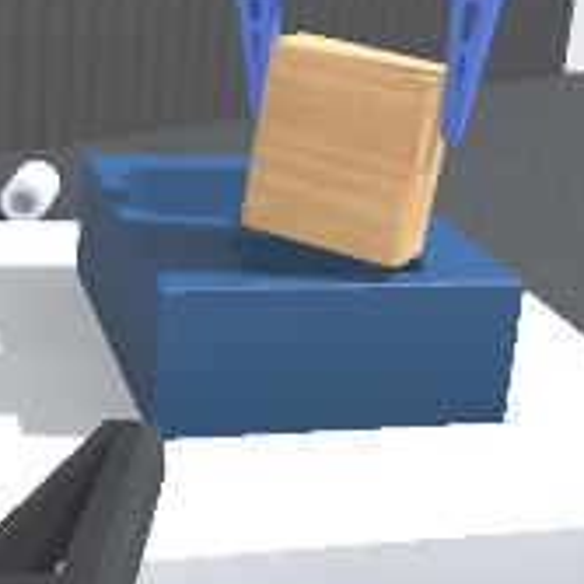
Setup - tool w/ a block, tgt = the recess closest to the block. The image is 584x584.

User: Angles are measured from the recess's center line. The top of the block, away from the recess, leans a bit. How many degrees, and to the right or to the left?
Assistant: 5° to the right

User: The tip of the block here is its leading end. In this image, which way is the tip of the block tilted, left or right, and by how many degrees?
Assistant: Left, 5 degrees
